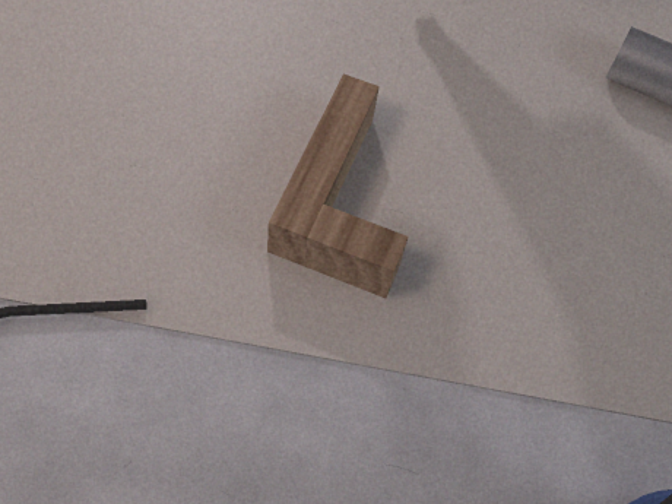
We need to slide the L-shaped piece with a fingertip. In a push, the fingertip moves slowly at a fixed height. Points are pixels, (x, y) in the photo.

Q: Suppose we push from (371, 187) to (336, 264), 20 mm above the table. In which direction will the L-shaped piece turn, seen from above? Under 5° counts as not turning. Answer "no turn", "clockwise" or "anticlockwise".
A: clockwise
